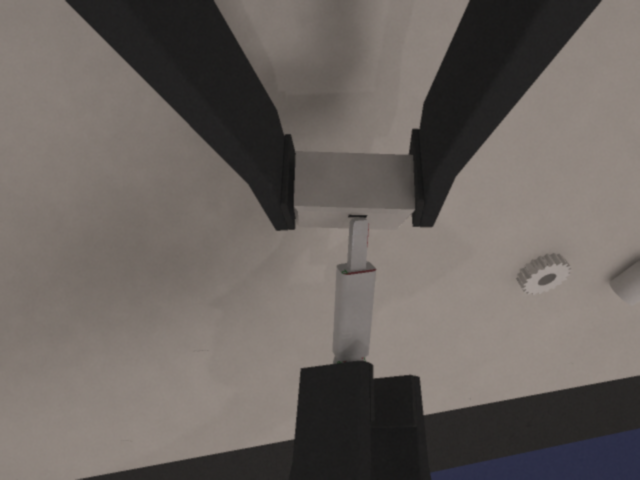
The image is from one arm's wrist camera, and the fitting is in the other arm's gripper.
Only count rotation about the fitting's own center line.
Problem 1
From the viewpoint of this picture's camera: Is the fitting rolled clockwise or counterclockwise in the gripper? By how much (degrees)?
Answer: 18 degrees clockwise
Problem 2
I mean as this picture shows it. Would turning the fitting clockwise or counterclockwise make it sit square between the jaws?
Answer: counterclockwise
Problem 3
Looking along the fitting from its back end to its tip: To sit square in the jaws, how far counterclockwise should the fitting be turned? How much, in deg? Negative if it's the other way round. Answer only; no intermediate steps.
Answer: -18
